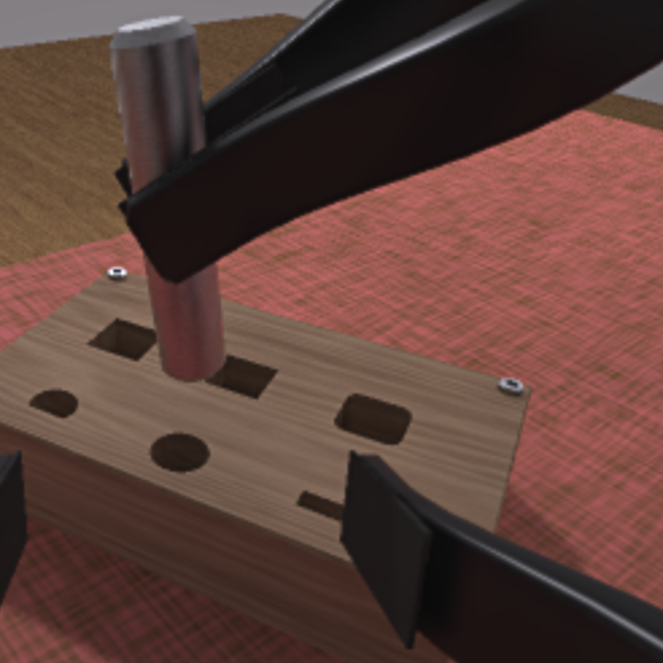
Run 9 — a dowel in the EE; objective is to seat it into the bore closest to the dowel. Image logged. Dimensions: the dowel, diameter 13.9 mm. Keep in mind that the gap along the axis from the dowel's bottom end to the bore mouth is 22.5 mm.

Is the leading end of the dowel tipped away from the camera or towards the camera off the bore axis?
towards

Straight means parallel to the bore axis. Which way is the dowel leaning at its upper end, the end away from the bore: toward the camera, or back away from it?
Back away from it

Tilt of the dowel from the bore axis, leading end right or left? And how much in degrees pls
right, 10.0 degrees

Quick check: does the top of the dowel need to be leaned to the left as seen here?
No.
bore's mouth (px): (179, 452)
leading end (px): (194, 369)
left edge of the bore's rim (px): (149, 450)
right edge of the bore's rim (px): (209, 454)
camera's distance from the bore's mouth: 15.7 cm
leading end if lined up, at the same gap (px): (184, 372)
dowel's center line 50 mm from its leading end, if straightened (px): (213, 108)
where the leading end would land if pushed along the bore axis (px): (188, 449)
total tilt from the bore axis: 10.4 degrees
